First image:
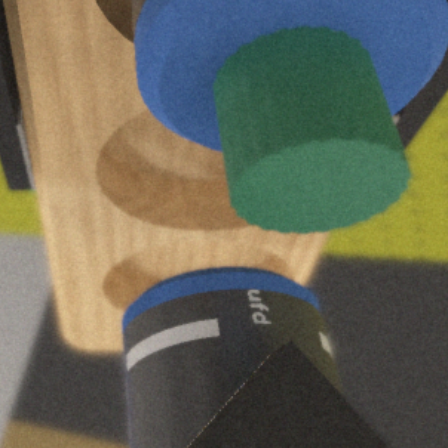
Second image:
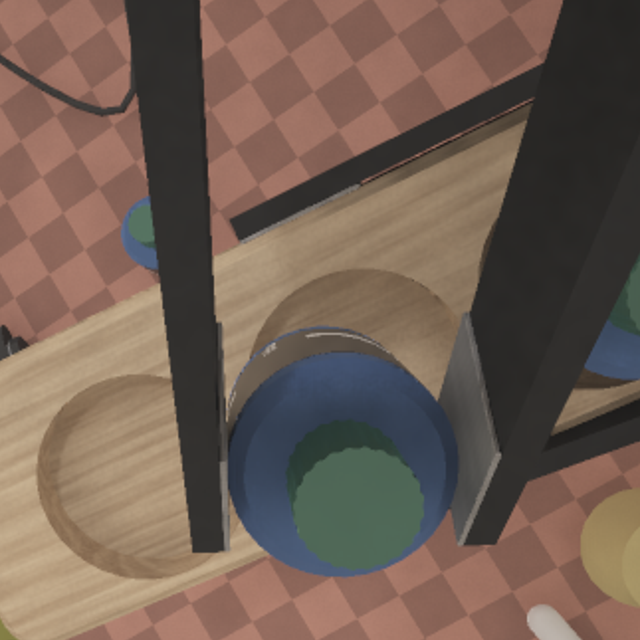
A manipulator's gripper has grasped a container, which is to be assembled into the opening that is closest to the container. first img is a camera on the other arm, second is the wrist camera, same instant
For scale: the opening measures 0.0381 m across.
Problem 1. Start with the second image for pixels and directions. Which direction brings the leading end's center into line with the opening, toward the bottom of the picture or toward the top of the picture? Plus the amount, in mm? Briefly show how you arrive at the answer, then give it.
Leading end at (319, 416), opening at (359, 381)
Gap along the axis ≈ 18.9 mm
Pushed straight in, it lands at (312, 392)
Its miss has a component of 11.1 px toward the bottom of the picture
Scale that way ≈ 5.77 px/mm
Offset = 11.1 / 5.77 = 1.9 mm
=> Up, 1.9 mm
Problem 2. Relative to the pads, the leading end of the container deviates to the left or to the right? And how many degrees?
0 degrees
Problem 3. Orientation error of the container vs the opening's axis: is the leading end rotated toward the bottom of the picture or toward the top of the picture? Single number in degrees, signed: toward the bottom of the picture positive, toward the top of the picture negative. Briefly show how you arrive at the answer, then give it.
Leading end at (319, 416)
30 mm back along its center line: (345, 477)
If it were straight, that would be at (335, 472)
The difference has a component of 4.9 px toward the bottom of the picture
At about 8.02 px/mm, that's 4.9 / 8.02 = 0.6 mm
Its rear end leans asin(0.6 / 30) = 1° that way, so its leading end points toward the top of the picture
=> -1
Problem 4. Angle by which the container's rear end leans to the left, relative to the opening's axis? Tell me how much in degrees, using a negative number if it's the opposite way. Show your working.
Leading end at (319, 416)
30 mm back along its center line: (345, 477)
If it were straight, that would be at (335, 472)
The difference has a component of 10.3 px to the right
At about 8.45 px/mm, that's 10.3 / 8.45 = 1.2 mm
Its rear end leans asin(1.2 / 30) = 2° that way, so its leading end points to the left
=> -2
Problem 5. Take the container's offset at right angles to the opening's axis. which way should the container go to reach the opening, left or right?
right
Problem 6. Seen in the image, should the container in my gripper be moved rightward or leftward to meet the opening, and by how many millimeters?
Rightward, 7.7 mm
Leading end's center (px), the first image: (216, 305)
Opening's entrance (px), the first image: (218, 169)
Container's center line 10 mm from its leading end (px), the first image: (227, 373)
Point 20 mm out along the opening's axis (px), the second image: (373, 406)
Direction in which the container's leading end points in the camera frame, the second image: [0.05, -0.25, 0.97]
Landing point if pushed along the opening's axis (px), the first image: (202, 196)
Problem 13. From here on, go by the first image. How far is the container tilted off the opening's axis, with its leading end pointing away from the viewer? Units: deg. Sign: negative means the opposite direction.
1
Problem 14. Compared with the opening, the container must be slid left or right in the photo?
Right
